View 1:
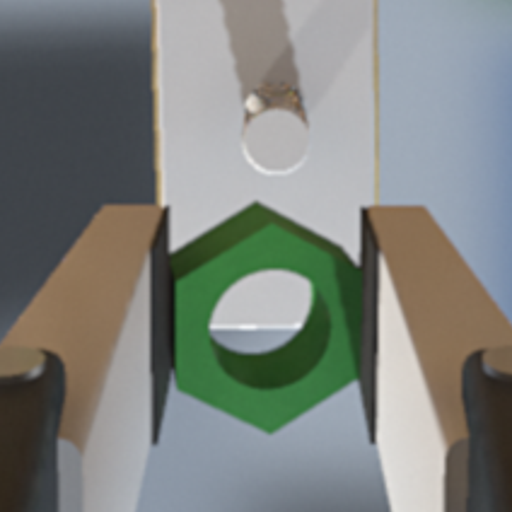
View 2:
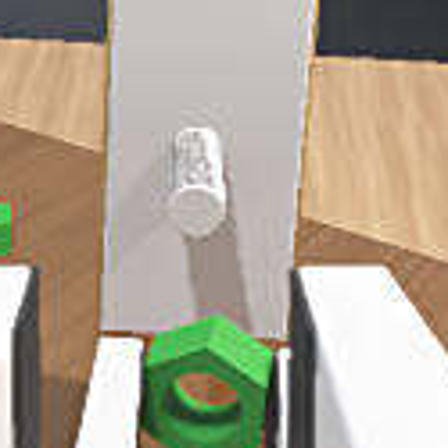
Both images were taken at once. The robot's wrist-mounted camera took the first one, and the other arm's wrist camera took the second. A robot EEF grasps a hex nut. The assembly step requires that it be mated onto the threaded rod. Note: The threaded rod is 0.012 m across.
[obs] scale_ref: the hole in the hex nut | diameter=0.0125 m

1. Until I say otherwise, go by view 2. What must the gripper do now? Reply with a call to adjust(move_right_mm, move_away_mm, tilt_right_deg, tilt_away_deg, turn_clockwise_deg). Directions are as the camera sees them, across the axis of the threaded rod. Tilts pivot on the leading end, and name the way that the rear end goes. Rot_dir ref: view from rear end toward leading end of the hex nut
adjust(-3.2, 4.0, 10, 0, 0)
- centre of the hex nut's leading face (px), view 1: [255, 298]
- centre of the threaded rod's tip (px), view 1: [276, 141]
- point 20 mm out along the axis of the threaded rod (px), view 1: [277, 168]
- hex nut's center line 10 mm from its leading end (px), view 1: [270, 329]
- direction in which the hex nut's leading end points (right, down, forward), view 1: [-0.19, -0.11, 0.98]
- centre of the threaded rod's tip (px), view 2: [195, 212]
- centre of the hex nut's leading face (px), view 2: [212, 372]
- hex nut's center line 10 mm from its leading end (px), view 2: [201, 407]
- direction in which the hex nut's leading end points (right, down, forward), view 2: [0.17, -0.36, 0.92]
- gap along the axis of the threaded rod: 64.6 mm
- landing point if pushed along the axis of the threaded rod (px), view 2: [212, 194]
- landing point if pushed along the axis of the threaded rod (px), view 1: [259, 165]
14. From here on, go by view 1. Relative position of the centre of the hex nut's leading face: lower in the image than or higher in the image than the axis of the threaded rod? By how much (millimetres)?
lower, 4.2 mm
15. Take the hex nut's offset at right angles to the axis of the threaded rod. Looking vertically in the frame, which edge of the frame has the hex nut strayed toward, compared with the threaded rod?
The bottom edge
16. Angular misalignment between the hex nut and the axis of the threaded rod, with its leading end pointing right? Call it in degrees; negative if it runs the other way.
-9.6
